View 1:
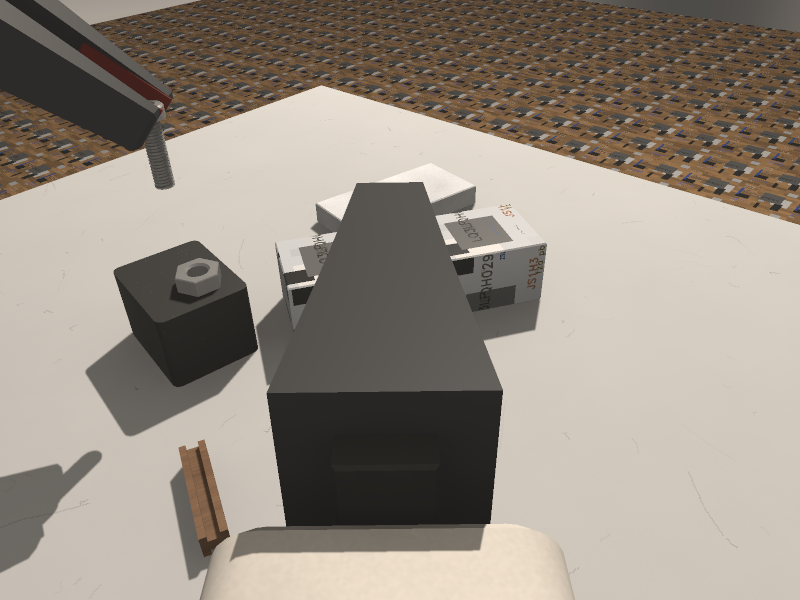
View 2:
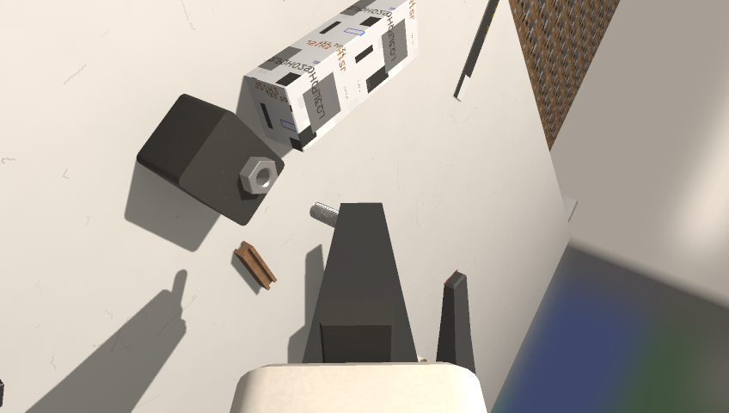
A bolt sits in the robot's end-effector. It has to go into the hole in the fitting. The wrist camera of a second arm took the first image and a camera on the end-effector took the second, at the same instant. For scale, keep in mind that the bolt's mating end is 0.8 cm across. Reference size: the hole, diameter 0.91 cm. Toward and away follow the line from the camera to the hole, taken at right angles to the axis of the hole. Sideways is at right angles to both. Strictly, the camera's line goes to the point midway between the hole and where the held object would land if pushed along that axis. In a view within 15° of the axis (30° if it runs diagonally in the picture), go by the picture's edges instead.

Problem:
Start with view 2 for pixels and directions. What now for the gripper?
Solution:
Move the bolt 3 mm up in the image and 3 mm away from the camera. Then slide it straight in.
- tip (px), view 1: [165, 185]
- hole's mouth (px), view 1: [196, 269]
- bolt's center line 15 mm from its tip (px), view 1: [156, 150]
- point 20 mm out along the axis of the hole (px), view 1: [187, 229]
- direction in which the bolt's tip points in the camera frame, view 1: [0.03, 0.83, 0.56]
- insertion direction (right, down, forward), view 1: [0.03, 0.81, 0.58]
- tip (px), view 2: [315, 209]
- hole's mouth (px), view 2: [264, 177]
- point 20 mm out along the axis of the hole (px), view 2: [291, 190]
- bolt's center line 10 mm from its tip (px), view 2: [331, 216]
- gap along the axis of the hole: 40 mm
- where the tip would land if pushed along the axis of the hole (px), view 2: [257, 181]
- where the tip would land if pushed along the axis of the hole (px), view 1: [186, 270]
